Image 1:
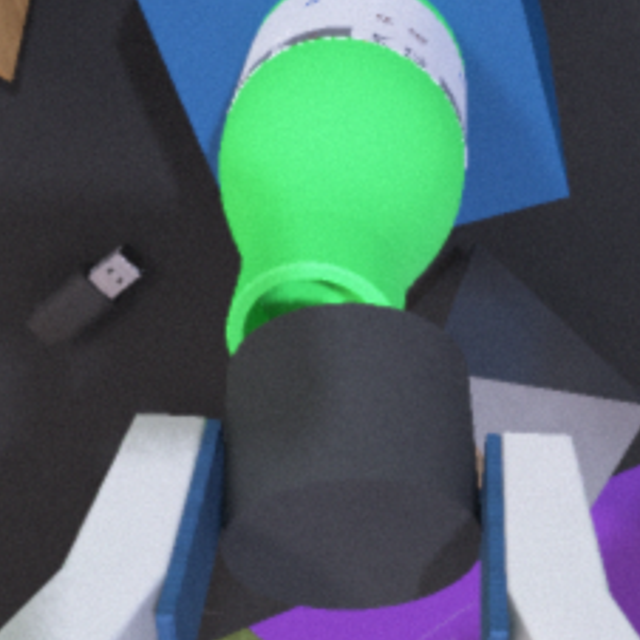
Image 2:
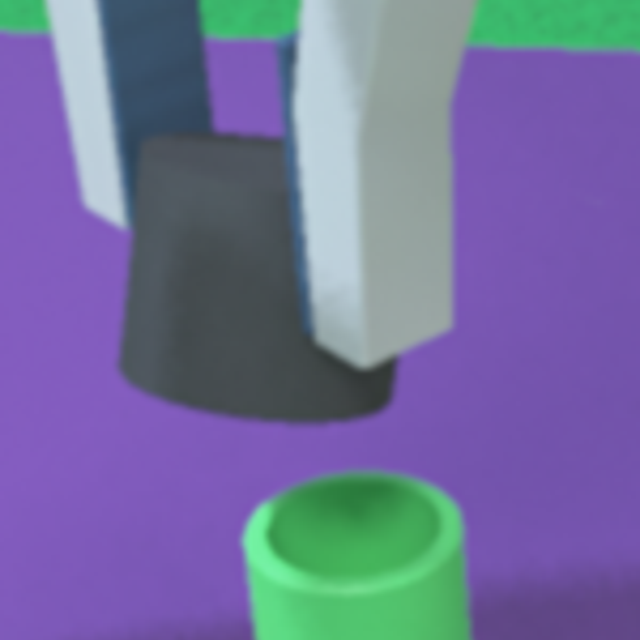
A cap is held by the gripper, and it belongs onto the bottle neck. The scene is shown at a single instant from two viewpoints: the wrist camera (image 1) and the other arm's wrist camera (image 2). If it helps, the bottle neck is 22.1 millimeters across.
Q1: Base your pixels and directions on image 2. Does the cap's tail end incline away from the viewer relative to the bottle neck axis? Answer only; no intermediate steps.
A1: Yes

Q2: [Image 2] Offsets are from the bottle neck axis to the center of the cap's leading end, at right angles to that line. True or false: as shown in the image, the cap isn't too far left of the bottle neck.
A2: False

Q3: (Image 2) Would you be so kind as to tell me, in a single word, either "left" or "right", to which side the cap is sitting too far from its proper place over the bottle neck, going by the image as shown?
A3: left

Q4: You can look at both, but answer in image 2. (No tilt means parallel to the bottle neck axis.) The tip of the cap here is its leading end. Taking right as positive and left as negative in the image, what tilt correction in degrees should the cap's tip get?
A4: 12°

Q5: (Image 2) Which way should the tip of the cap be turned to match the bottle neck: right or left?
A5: Right
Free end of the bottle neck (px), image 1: [313, 341]
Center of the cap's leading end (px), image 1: [348, 380]
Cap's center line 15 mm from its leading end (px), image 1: [351, 492]
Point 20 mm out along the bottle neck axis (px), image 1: [298, 435]
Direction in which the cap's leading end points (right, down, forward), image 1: [-0.06, -0.85, 0.52]
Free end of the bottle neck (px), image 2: [353, 527]
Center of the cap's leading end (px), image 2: [255, 383]
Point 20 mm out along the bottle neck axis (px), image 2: [338, 359]
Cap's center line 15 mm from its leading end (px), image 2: [273, 235]
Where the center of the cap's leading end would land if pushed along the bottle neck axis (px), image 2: [272, 530]
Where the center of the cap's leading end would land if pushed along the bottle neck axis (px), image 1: [358, 300]

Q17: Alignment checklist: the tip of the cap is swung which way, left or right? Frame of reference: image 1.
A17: left
